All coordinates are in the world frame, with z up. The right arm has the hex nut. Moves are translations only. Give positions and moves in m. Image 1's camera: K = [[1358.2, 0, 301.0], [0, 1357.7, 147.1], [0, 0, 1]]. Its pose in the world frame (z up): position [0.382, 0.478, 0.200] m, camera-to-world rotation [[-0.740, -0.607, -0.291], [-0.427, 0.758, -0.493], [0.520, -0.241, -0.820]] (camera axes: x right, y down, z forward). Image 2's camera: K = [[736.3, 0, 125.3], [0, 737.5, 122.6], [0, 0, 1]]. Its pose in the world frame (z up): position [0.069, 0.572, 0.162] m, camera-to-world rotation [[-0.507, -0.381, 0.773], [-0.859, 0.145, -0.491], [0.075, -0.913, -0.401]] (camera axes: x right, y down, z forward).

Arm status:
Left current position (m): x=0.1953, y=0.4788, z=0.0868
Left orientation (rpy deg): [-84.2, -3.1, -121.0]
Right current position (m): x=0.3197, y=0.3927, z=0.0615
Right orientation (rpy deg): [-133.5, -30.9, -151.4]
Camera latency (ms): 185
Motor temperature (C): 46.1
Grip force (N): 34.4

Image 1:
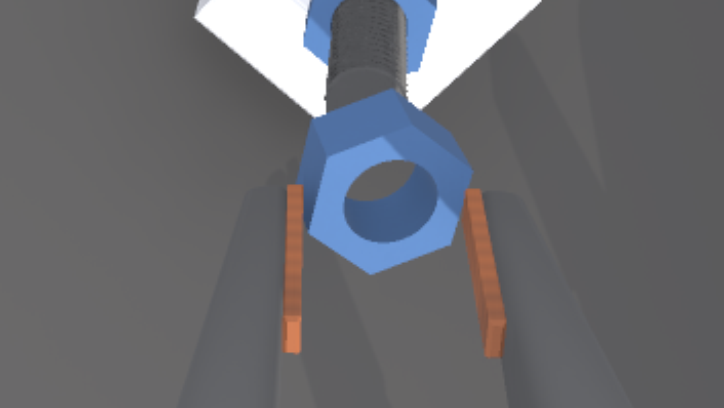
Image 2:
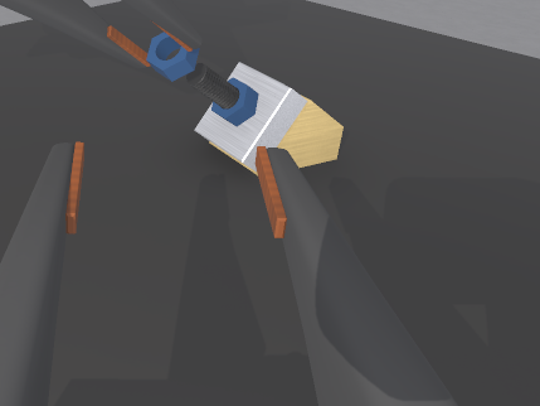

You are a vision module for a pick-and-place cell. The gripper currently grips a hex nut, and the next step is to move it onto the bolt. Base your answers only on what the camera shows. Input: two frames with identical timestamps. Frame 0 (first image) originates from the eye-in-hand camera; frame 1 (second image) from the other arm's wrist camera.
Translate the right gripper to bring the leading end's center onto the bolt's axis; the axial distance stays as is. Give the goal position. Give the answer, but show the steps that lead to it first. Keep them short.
Now at x=0.3197, y=0.3927, z=0.0615
Move by x=0.0014, y=0.0001, z=-0.0001
x: 0.3197 + 0.0014 = 0.3211
y: 0.3927 + 0.0001 = 0.3928
z: 0.0615 - 0.0001 = 0.0614
Final answer: x=0.3211, y=0.3928, z=0.0614

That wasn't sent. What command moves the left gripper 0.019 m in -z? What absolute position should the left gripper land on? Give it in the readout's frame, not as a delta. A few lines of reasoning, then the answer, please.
Now at x=0.1953, y=0.4788, z=0.0868
Move by x=0.0000, y=0.0000, z=-0.0190
x: 0.1953 + 0.0000 = 0.1953
y: 0.4788 + 0.0000 = 0.4788
z: 0.0868 - 0.0190 = 0.0678
Final answer: x=0.1953, y=0.4788, z=0.0678

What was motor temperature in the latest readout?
46.1 C
